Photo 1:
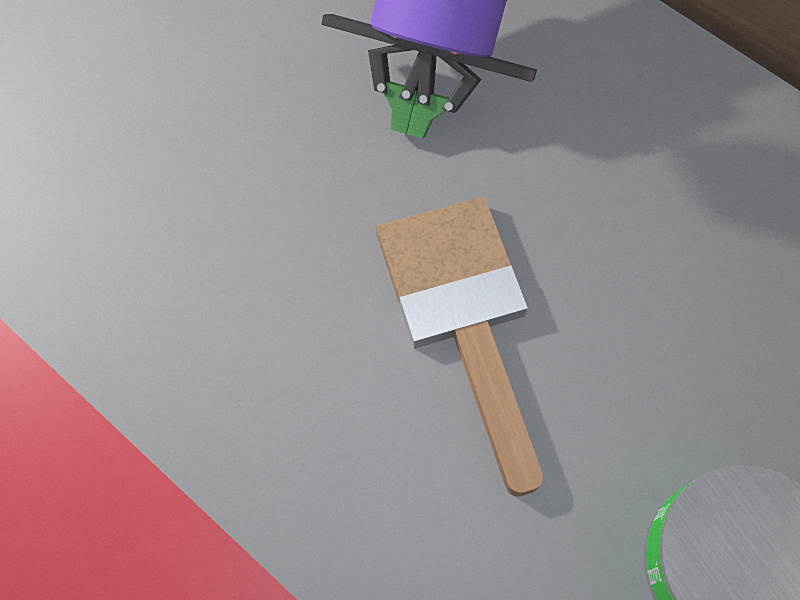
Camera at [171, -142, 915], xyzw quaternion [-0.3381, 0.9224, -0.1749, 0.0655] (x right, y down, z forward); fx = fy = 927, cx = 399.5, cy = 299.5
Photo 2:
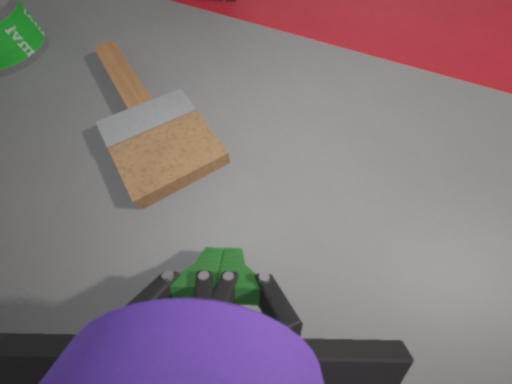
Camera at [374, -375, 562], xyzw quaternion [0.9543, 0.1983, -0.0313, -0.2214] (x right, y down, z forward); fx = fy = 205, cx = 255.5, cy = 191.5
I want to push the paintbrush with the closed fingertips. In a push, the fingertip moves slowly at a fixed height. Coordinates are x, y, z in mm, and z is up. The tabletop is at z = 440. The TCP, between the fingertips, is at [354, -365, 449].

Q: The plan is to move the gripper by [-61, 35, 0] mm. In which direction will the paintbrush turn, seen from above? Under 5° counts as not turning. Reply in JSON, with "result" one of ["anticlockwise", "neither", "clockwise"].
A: {"result": "neither"}

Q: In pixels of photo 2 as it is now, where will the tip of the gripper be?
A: [163, 164]
